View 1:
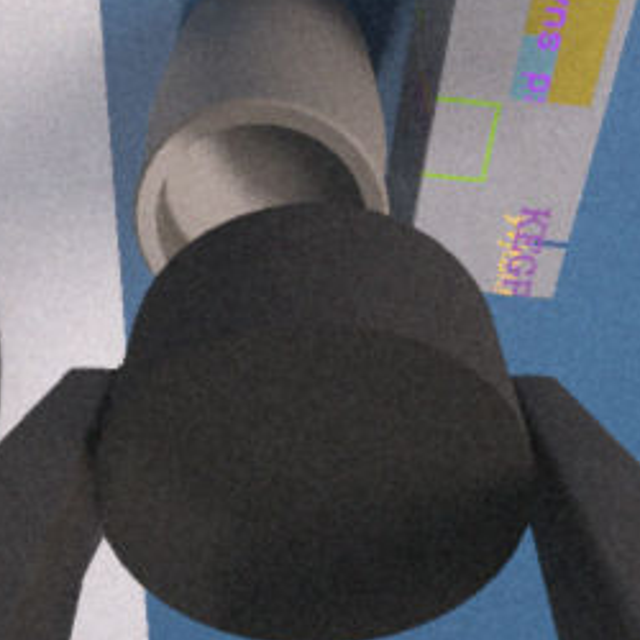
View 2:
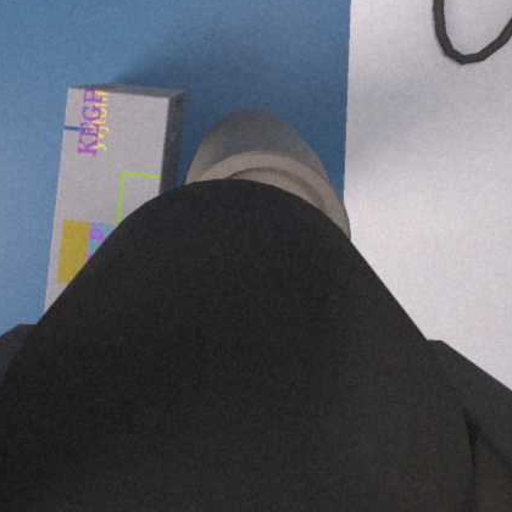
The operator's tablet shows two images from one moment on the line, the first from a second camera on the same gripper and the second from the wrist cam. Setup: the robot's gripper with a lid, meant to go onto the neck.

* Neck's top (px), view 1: (261, 225)
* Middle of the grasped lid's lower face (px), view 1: (314, 366)
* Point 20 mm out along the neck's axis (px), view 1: (258, 274)
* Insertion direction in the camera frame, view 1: [-0.02, -0.54, 0.84]
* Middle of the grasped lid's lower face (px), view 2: (227, 334)
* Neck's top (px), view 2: (263, 238)
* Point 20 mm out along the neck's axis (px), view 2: (269, 270)
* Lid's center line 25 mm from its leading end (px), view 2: (226, 448)
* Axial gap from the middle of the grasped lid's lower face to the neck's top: 47.8 mm
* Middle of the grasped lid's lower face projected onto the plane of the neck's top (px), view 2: (230, 235)
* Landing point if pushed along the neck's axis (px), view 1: (310, 230)
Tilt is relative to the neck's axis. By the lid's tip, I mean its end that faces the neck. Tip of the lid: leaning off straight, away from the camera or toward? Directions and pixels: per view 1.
Toward
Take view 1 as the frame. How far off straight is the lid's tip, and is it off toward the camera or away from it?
2°, toward the camera
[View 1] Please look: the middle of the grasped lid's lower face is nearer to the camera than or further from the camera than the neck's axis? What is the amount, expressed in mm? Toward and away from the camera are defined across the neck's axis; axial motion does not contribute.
Further, 0.7 mm
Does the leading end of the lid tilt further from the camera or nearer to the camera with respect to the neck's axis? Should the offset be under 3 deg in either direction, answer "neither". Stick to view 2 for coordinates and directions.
neither
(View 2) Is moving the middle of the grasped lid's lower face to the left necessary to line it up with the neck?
No
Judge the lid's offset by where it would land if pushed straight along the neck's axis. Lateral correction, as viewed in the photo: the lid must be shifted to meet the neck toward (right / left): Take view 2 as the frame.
Right
